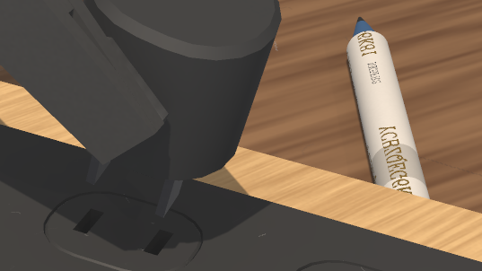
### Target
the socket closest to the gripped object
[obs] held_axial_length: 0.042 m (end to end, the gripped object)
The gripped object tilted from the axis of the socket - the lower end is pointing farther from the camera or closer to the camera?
Farther
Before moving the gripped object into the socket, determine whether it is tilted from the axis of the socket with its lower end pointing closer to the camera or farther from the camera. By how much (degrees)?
13.2° farther
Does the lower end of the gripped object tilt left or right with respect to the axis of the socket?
Left
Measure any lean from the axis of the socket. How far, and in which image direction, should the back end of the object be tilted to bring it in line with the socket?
7.1° to the left
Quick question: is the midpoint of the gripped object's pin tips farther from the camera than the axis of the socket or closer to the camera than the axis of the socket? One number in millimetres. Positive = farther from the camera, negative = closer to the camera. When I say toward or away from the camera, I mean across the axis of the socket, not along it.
+2.2
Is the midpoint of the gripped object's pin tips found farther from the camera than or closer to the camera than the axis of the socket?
Farther
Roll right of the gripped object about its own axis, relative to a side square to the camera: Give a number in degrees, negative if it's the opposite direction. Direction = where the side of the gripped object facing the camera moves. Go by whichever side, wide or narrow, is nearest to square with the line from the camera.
-13.9
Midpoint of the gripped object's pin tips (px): (131, 189)
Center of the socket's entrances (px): (123, 231)
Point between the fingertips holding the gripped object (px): (178, 92)
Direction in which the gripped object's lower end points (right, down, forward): [-0.15, 0.65, 0.75]
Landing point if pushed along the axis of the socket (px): (128, 224)
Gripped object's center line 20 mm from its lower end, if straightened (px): (141, 82)
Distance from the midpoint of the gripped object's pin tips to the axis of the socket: 2.3 mm
